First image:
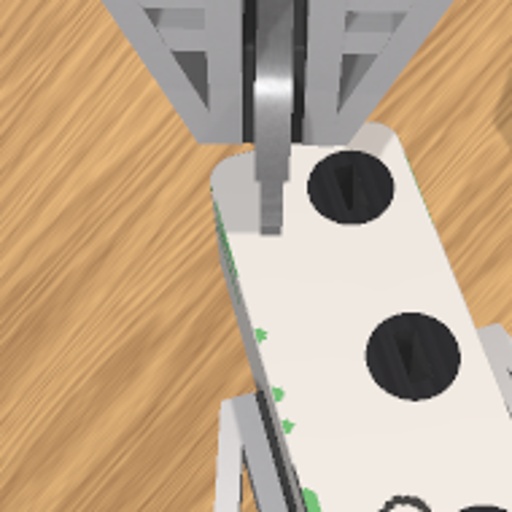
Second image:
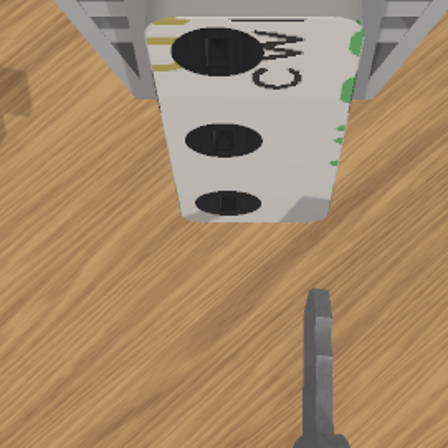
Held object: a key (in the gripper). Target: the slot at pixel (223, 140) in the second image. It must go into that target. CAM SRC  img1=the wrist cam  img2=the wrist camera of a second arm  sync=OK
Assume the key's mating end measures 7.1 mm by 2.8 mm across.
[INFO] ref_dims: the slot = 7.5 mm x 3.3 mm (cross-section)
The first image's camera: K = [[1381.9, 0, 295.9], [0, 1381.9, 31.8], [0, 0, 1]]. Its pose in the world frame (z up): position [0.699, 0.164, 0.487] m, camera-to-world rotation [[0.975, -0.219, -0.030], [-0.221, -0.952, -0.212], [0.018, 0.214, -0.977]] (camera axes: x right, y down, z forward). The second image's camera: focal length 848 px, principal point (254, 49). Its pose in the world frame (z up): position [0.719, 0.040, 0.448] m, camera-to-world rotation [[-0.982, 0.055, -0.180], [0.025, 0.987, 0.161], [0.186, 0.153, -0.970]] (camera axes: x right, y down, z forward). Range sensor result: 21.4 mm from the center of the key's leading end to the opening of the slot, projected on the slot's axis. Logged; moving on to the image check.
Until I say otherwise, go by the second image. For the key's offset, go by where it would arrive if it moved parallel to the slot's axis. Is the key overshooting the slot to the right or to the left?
right
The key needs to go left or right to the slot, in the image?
Left
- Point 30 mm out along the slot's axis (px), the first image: (425, 248)
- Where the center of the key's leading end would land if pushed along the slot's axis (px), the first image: (275, 304)
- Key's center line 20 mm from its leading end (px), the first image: (272, 141)
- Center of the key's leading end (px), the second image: (318, 290)
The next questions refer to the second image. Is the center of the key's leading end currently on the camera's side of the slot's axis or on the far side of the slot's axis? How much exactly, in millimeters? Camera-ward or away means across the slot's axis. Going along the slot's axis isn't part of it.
13.2 mm to the far side
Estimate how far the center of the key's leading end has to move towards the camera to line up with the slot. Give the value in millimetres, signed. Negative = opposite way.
13.2
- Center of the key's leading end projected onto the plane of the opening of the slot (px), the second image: (314, 172)
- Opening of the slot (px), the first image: (412, 355)
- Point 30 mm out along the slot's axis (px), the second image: (219, 324)
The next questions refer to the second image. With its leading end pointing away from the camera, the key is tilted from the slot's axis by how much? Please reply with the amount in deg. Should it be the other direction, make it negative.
0.3
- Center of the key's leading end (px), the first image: (271, 228)
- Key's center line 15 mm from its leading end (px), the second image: (318, 385)
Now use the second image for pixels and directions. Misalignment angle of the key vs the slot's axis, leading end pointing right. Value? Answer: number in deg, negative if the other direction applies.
2.4
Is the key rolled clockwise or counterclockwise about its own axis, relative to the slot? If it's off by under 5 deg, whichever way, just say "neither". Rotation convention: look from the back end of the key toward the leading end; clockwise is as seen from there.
Clockwise
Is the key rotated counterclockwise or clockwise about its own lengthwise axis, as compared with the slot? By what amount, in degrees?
16.5 deg clockwise
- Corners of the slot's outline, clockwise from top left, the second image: (213, 130), (233, 130), (233, 150), (215, 150)
